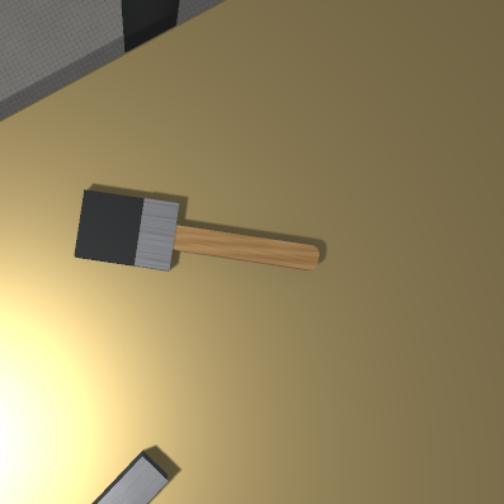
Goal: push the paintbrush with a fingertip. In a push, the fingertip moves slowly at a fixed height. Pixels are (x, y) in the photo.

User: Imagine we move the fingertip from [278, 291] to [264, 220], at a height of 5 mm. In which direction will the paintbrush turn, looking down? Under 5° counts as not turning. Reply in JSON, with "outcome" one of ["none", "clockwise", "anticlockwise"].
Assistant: {"outcome": "anticlockwise"}
